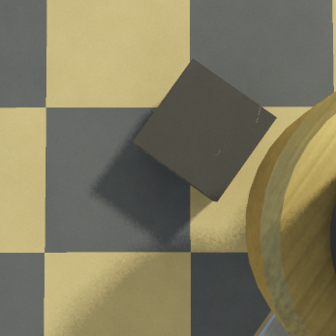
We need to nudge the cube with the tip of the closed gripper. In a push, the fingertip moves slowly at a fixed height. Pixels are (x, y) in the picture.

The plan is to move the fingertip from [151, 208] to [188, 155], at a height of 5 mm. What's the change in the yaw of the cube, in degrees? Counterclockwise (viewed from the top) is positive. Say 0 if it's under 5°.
0
